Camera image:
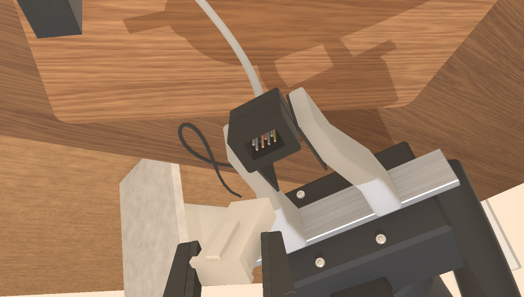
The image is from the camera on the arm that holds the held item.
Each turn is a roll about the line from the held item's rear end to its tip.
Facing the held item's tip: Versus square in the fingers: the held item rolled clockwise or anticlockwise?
clockwise

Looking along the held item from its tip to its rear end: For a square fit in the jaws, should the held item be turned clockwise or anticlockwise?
anticlockwise
